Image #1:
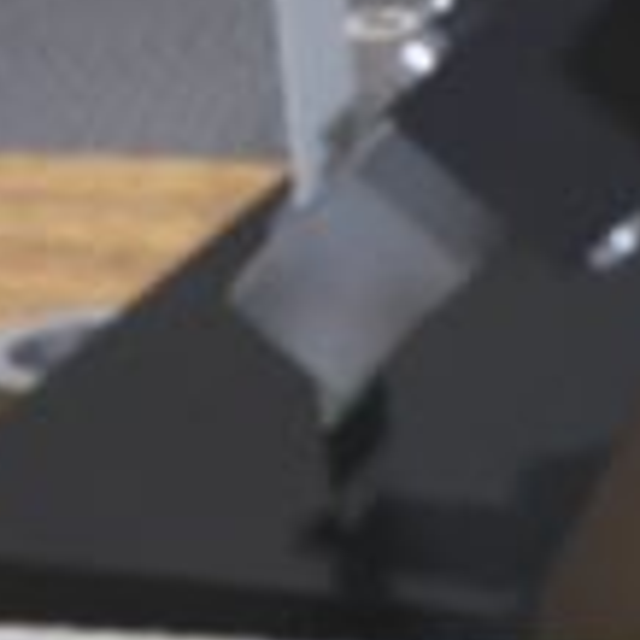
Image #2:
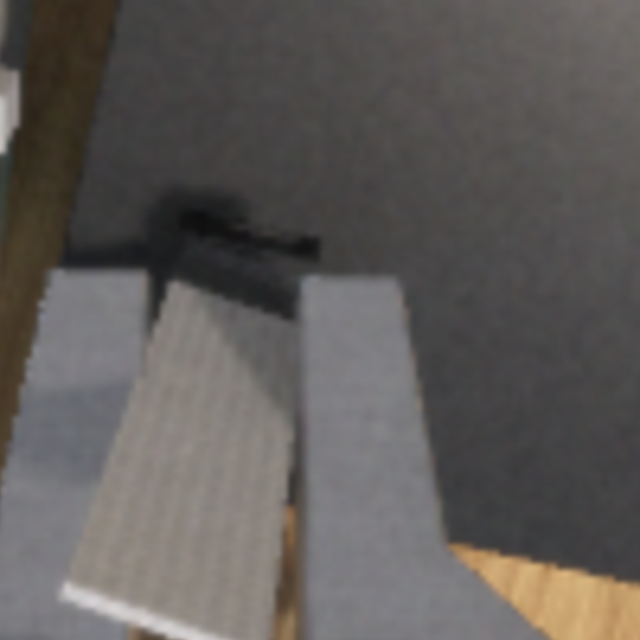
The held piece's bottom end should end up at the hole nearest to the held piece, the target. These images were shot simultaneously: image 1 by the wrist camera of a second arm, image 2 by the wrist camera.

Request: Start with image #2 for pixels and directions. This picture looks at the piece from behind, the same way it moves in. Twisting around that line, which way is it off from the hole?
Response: Clockwise.
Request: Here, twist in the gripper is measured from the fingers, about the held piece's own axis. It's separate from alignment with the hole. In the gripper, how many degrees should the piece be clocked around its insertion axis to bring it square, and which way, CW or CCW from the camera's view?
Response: 16° CCW
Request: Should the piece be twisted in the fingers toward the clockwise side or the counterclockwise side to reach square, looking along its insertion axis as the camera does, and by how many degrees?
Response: the counterclockwise side, 16 degrees
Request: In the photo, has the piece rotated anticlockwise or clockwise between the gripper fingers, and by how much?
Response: It has rotated 16° clockwise between the fingers.
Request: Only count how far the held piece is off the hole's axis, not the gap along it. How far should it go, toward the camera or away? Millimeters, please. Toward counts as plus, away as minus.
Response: +1.9 mm
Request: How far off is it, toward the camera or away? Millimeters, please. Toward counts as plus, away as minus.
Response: -1.9 mm
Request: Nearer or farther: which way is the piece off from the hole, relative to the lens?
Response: Farther
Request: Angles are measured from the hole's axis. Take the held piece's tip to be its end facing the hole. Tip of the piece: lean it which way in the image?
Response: Left
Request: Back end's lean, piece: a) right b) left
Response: b
